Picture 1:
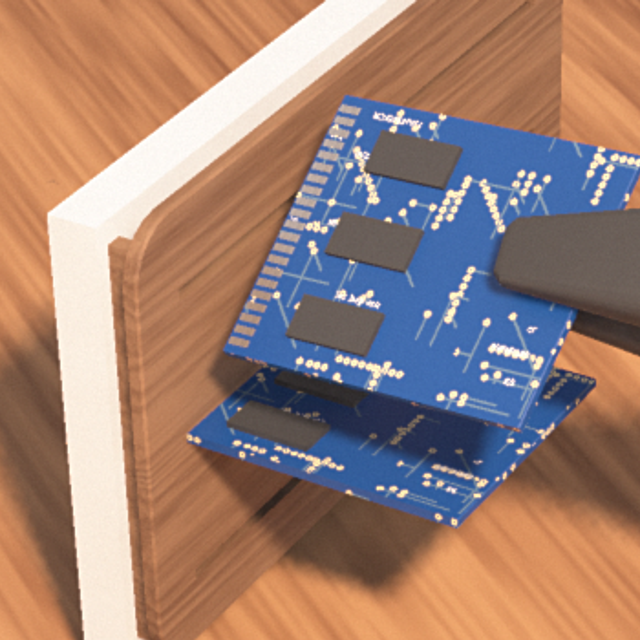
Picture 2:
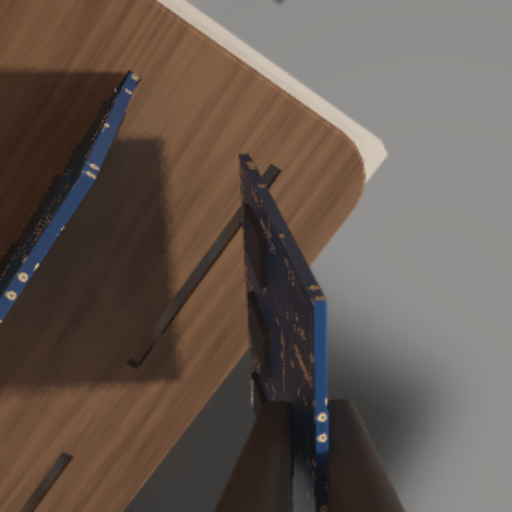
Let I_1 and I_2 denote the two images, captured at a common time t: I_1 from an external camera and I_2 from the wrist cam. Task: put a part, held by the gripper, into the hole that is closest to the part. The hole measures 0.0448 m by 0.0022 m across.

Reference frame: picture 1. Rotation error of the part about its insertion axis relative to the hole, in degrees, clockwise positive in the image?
-36

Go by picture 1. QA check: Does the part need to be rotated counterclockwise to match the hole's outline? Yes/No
No

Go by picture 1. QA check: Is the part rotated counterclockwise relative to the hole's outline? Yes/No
Yes

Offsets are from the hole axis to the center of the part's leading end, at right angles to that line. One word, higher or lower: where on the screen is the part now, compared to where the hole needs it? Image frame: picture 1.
higher

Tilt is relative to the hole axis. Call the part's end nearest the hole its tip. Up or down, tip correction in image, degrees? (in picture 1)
Up 2°

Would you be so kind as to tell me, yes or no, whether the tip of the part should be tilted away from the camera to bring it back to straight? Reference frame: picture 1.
No

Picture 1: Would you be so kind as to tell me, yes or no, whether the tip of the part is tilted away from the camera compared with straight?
Yes

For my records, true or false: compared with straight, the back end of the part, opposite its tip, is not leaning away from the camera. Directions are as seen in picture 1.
True

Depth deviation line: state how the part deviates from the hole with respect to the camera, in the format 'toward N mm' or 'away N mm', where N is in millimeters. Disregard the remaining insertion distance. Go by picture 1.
toward 8 mm

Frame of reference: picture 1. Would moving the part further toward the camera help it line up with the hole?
No

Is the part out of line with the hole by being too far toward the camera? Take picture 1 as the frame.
Yes
